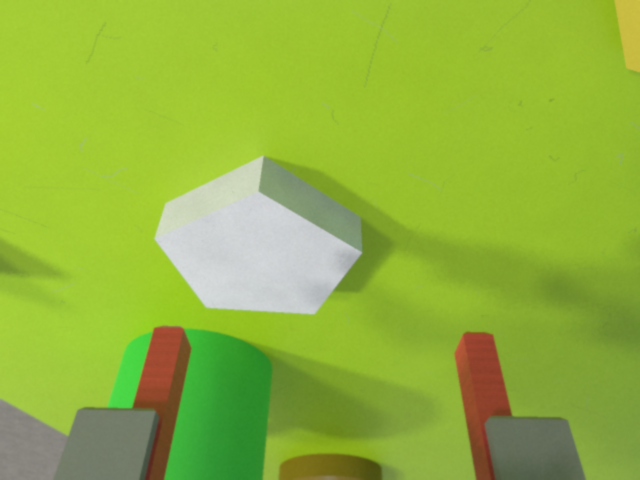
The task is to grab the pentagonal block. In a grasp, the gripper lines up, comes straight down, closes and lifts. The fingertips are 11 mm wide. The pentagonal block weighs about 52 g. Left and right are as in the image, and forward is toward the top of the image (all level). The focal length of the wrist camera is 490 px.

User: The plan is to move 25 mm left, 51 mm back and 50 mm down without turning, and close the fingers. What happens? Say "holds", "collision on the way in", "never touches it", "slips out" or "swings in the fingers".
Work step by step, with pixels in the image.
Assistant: Open fingertips: [176, 288] and [352, 291]
Their height above the table: 8 mm
Way in: clear.
The fingers overlap it by 9 mm from their tips.
Width at the pads: 48 mm
Once gripped, the pads press on it about 20° from head-on.
Weight: about 52 g
Center of mass: [262, 248], 28 mm horizontally from the middle of where it's gripped
The pads can hold that.
Answer: holds
